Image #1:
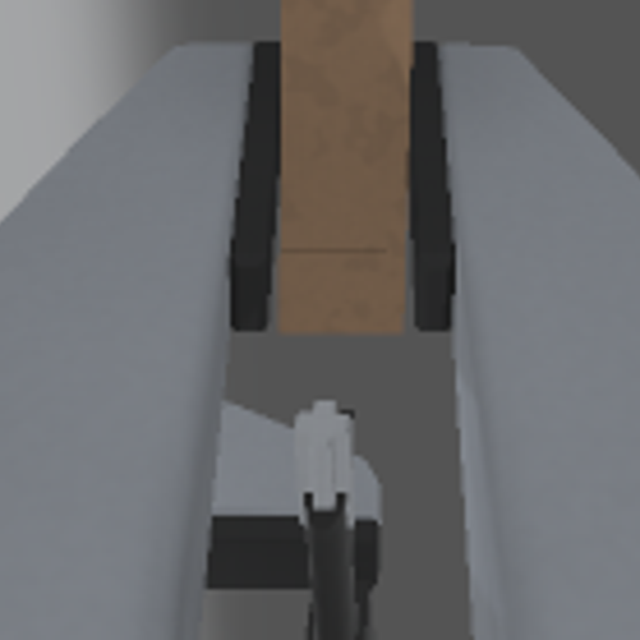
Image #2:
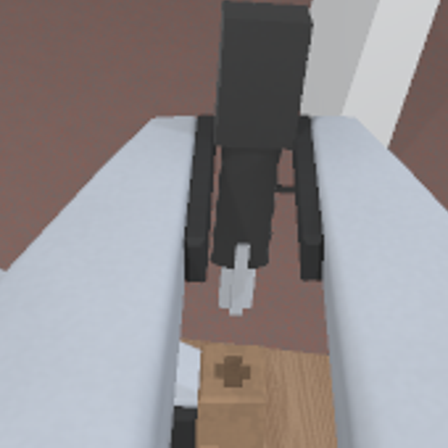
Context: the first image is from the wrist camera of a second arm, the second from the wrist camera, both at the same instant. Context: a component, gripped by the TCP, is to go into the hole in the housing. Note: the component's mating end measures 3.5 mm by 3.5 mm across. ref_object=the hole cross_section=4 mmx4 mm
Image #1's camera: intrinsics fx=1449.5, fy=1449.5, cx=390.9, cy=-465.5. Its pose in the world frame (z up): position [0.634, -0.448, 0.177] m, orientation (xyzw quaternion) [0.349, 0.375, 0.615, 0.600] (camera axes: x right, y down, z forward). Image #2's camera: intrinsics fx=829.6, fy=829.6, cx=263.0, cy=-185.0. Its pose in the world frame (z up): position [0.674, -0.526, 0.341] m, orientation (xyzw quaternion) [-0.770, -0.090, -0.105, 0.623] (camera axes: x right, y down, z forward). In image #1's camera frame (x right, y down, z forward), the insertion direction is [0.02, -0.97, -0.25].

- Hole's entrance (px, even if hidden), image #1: [342, 292]
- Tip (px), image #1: [322, 421]
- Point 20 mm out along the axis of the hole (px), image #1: [338, 546]
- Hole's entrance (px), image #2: [232, 370]
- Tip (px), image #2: [234, 303]
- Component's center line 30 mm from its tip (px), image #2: [263, 47]
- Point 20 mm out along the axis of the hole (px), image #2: [236, 216]
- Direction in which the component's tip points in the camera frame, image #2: [-0.10, 0.98, 0.16]
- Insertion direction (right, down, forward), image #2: [-0.03, 0.98, 0.22]
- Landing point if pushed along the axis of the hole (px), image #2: [232, 379]
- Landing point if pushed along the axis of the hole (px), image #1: [323, 292]
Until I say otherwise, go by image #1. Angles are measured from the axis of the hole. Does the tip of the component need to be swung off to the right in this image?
Yes.
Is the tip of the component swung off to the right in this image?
No.
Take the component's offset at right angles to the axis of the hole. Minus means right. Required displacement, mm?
-1.1 mm
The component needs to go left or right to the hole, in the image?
Right
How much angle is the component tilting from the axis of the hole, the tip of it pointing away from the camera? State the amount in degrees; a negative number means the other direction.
-4
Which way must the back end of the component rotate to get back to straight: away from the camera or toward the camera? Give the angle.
Toward the camera, 4°
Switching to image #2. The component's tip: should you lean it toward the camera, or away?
away
